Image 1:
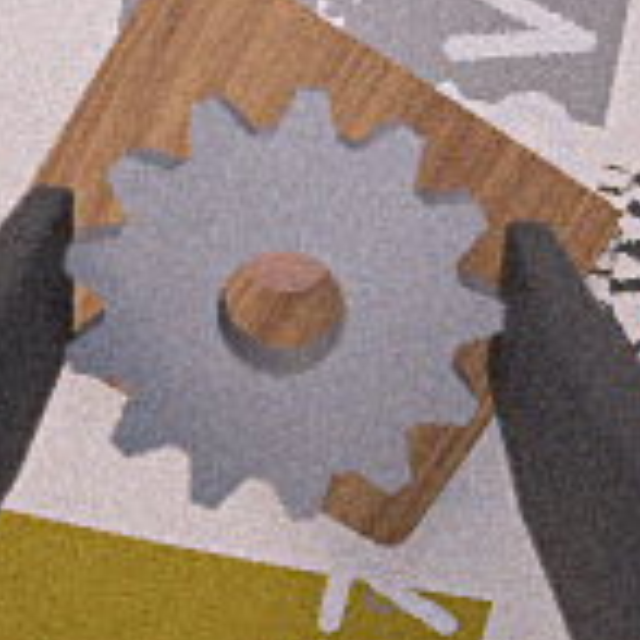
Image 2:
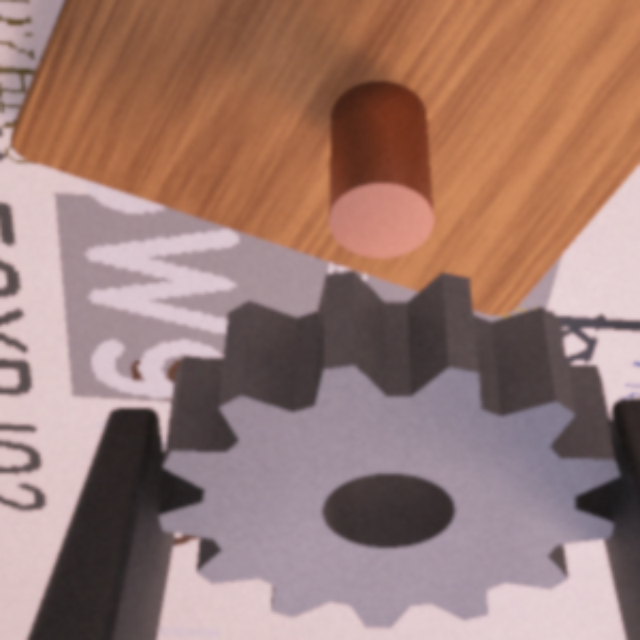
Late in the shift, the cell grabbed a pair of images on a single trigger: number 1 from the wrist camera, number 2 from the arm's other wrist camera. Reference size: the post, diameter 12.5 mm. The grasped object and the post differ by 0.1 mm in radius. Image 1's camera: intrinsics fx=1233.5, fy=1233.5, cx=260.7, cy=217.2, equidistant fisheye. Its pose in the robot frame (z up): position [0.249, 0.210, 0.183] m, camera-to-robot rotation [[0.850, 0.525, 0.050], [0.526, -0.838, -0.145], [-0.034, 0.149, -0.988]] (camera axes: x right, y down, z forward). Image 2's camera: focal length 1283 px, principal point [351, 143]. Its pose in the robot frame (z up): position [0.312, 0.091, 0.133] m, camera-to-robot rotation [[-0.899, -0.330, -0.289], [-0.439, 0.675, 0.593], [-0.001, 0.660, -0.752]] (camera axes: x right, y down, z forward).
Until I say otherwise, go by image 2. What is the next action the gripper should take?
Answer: It's lined up and straight, so guide it straight on.
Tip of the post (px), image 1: [287, 245]
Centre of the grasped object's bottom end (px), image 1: [283, 290]
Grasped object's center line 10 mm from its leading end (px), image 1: [281, 311]
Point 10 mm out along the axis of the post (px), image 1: [286, 259]
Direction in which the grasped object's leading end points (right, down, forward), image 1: [0.04, -0.15, 0.99]
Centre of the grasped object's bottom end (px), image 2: [386, 417]
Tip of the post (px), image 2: [381, 221]
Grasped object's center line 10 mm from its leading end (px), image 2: [388, 503]
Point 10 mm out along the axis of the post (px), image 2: [382, 284]
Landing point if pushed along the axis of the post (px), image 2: [381, 221]
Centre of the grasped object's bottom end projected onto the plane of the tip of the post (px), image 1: [286, 245]

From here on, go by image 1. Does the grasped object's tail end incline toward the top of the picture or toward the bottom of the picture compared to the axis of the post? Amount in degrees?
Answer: 0°
